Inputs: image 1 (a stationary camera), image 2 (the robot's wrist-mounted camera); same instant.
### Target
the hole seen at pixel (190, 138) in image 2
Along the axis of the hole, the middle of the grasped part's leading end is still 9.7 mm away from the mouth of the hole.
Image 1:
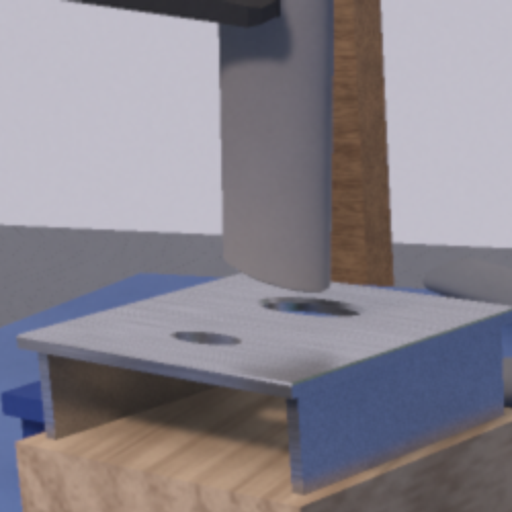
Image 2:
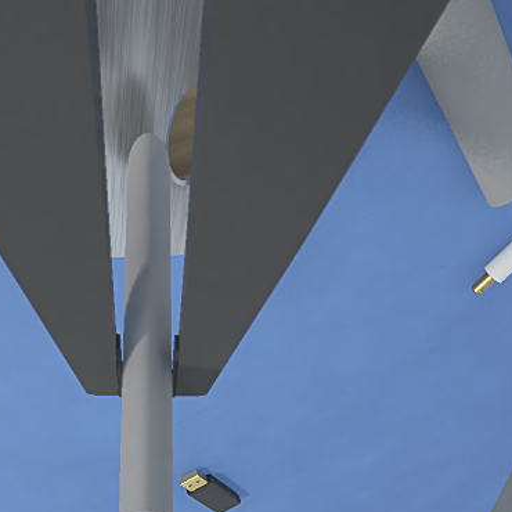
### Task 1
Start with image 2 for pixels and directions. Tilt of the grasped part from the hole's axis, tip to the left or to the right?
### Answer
right
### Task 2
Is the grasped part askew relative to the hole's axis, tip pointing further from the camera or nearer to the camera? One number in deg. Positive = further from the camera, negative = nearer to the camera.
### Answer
-9
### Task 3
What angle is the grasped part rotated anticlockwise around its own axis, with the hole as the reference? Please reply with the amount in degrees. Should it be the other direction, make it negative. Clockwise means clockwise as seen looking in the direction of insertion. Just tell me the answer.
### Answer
6
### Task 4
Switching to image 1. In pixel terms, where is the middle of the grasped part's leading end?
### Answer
x=276, y=274
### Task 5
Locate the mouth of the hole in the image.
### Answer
x=310, y=306
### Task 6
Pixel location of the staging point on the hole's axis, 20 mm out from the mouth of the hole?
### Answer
x=304, y=213
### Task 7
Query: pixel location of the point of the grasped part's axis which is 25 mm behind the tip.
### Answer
x=275, y=163
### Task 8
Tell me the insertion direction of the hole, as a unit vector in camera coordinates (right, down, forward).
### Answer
[0.05, 0.95, 0.31]
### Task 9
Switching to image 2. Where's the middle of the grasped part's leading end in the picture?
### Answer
x=148, y=169
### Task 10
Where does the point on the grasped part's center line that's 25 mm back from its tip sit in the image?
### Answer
x=148, y=248
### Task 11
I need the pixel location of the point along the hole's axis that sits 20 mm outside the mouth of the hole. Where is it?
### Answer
x=208, y=182
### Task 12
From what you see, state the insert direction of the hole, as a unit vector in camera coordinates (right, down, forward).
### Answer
[-0.24, -0.77, 0.59]
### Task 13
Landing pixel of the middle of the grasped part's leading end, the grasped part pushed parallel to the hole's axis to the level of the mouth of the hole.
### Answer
x=141, y=148
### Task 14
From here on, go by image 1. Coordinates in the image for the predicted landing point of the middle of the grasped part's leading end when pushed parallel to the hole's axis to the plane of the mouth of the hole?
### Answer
x=279, y=320
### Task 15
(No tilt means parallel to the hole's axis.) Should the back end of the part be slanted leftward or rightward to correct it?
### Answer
It should be slanted leftward.
